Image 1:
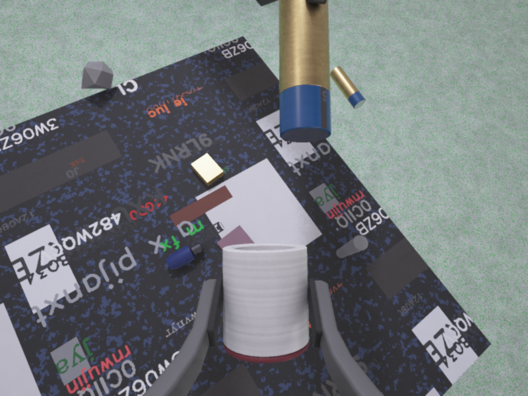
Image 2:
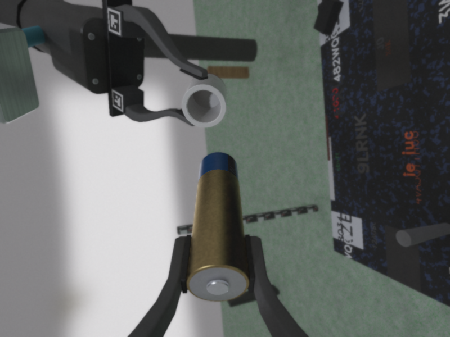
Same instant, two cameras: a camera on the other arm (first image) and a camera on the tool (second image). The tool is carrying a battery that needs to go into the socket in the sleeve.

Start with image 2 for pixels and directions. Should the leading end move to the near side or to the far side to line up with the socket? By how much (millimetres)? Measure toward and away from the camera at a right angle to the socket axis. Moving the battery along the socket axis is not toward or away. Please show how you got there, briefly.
Image 2: leading end at (218, 168), socket at (204, 107)
Image 1: leading end at (305, 136), socket at (264, 246)
Let g be the gap along the axis, d the offset away from image 2's camera, and s the offset to the right in image 2
s ≈ 13.7 mm
In image 2 it looks 29.9 mm out along the axis: 0.34 g + 0.93 d - 0.11 s = 29.9
In image 1 it looks 44.5 mm out along the axis: 1.0 g + 0.1 s = 44.5
Solving: g = 43.1 mm, d = 18.0 mm
Answer: 18.0 mm to the near side
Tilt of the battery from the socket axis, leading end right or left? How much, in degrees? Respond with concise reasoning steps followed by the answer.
Leading end at (218, 168)
50 mm back along its center line: (218, 238)
If it were straight, that would be at (214, 236)
The difference has a component of 4.2 px right
At about 2.53 px/mm, that's 4.2 / 2.53 = 1.7 mm
Its tail end leans asin(1.7 / 50) = 2° that way, so its leading end points left
Answer: 2 degrees left
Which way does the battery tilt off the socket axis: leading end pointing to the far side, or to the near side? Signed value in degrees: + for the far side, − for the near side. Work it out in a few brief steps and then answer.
If it were straight, the battery would be seen about 33° from end-on
It's seen about 34° from end-on
Its tail end leans 34 - 33 = 1° to the far side, so its leading end points to the near side
Answer: -1
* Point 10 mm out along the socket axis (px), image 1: (264, 218)
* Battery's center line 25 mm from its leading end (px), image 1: (304, 77)
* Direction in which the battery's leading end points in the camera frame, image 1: [0.00, 1.00, -0.10]
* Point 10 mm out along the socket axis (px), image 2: (202, 112)
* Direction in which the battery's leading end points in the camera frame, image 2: [-0.03, -0.56, 0.83]
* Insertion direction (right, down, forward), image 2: [0.00, -0.54, 0.84]
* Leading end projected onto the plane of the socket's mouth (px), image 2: (220, 134)
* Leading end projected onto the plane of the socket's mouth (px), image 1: (307, 242)
